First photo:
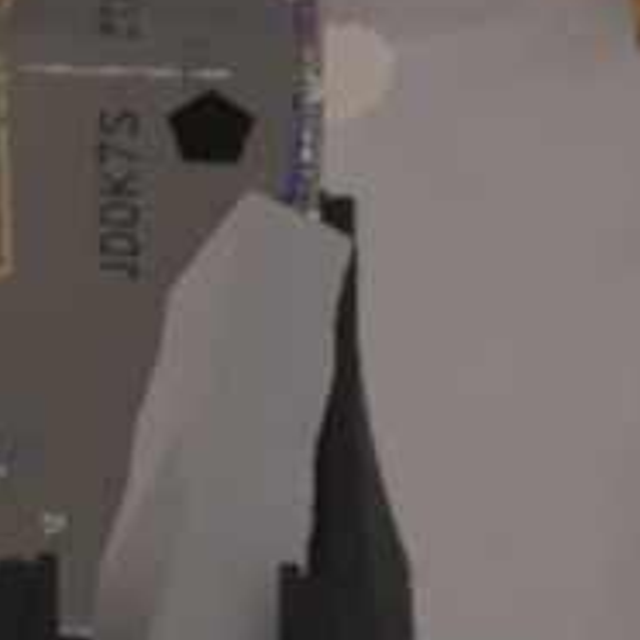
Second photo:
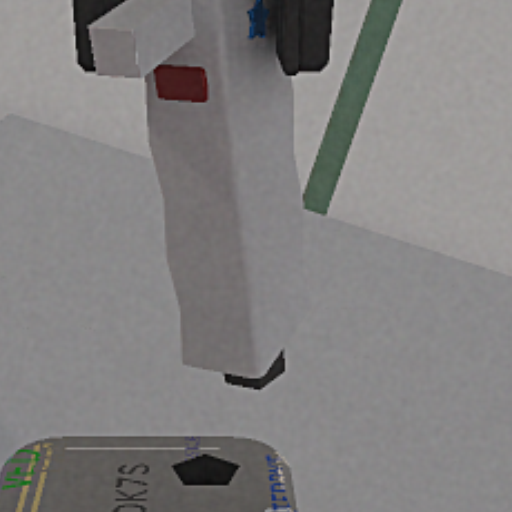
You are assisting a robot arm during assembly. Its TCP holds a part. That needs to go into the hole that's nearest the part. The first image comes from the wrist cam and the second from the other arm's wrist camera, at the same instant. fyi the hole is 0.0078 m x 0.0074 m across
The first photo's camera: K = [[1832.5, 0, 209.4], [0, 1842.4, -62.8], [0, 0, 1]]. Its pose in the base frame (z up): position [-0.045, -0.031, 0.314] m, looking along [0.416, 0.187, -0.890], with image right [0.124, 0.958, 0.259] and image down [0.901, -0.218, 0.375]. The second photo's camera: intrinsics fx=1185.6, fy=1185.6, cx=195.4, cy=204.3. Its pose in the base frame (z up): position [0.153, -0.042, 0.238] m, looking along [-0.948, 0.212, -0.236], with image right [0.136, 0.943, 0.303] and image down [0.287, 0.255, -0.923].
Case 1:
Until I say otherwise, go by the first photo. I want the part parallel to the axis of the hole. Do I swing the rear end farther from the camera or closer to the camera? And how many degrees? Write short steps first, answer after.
Tip at [267, 222]
30 mm back along its center line: [204, 539]
If it were straight, that would be at [260, 470]
The difference has a component of 82.1 px farther from the camera
At about 12.13 px/mm, that's 82.1 / 12.13 = 6.8 mm
Its rear end leans asin(6.8 / 30) = 13° that way, so its tip points closer to the camera
Final answer: 13 degrees closer
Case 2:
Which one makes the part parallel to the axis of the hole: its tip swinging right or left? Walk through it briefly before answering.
Tip at [267, 222]
30 mm back along its center line: [204, 539]
If it were straight, that would be at [260, 470]
The difference has a component of 50.6 px left
At about 15.14 px/mm, that's 50.6 / 15.14 = 3.3 mm
Its rear end leans asin(3.3 / 30) = 6° that way, so its tip points right
Final answer: left
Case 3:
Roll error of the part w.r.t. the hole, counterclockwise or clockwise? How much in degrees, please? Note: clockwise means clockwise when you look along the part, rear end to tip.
27 degrees clockwise
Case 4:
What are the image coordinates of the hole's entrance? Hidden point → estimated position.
[210, 130]
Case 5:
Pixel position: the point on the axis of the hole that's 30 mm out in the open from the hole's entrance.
[191, 337]
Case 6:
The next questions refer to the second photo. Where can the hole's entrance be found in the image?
[205, 470]
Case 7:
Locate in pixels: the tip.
[253, 372]
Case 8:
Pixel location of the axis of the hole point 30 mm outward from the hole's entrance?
[206, 211]
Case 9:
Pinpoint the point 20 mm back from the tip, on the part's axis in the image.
[234, 210]
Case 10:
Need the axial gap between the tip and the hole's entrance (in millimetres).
12.4
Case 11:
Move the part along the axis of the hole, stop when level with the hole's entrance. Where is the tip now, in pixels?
[252, 476]
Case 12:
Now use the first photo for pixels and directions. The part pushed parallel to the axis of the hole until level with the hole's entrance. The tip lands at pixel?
[270, 145]
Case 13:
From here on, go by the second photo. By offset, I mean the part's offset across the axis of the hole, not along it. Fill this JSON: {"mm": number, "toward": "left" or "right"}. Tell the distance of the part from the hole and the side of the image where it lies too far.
{"mm": 5.2, "toward": "right"}
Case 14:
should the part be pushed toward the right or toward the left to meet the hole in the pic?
toward the left
